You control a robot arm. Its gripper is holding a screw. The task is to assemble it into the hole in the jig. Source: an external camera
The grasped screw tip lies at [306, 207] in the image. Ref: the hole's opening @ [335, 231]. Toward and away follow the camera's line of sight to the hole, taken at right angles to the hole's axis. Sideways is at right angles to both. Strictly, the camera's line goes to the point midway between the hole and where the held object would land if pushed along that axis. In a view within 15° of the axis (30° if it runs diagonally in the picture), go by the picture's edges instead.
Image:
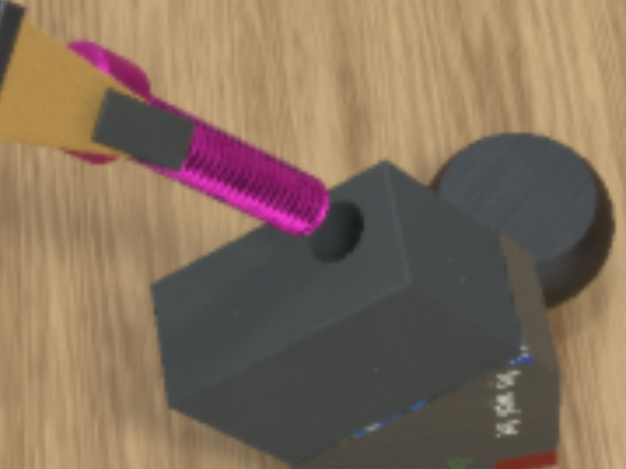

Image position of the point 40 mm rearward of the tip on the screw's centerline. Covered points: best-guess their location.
[197, 154]

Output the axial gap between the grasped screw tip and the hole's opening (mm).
15 mm

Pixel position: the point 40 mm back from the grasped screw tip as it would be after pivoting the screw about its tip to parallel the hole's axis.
[205, 144]

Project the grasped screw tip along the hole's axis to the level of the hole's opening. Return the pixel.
[341, 229]

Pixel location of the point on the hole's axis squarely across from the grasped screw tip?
[300, 209]

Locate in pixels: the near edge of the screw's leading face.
[323, 218]

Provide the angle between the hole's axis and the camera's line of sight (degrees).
43.0°

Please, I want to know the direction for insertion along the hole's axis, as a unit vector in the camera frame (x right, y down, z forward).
[0.51, 0.34, 0.79]

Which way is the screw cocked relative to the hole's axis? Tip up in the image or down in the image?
Up

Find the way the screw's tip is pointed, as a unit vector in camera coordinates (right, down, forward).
[0.56, 0.28, 0.78]
